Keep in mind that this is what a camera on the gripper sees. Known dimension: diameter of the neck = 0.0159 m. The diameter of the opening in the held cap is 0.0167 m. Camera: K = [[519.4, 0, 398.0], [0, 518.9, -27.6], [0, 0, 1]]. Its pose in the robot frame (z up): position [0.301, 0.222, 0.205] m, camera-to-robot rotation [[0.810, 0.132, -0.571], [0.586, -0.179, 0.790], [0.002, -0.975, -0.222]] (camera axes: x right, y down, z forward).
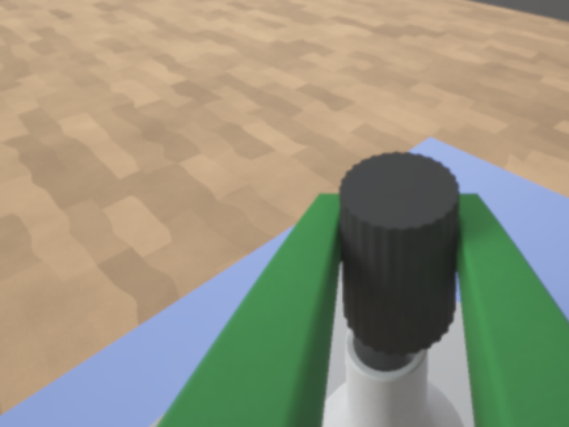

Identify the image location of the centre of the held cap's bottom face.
[399, 302]

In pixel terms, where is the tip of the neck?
[386, 339]

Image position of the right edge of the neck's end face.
[428, 338]

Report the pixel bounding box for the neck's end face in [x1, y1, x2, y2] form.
[345, 304, 428, 379]

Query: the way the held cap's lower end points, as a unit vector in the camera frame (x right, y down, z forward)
[0.00, 0.97, 0.24]

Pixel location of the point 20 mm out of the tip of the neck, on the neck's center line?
[386, 249]

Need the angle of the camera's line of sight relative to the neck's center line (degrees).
42.0

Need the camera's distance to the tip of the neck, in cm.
12.2 cm

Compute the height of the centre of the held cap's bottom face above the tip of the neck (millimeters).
8.1

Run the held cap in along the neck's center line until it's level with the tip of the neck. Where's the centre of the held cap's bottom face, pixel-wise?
[399, 337]

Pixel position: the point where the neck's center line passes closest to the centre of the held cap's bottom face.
[386, 303]

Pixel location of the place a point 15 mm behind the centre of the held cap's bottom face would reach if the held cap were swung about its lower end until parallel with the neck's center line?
[399, 233]

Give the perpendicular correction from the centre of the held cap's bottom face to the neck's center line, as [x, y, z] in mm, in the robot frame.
[-1.7, -1.7, 0.0]

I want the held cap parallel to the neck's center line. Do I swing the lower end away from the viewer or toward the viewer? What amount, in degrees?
1.2 degrees toward

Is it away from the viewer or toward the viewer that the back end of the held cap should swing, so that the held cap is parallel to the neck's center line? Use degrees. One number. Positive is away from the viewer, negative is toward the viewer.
+1.2

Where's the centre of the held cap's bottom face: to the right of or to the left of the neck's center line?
right

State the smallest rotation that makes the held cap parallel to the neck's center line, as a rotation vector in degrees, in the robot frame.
[-1, -1, 0]

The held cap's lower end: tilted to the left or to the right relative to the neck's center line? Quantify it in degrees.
0.1 degrees right

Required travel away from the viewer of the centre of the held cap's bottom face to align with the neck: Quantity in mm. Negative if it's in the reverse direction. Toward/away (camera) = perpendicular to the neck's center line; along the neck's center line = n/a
-0.4

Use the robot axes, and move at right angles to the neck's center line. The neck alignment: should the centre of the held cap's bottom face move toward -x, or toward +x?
-x
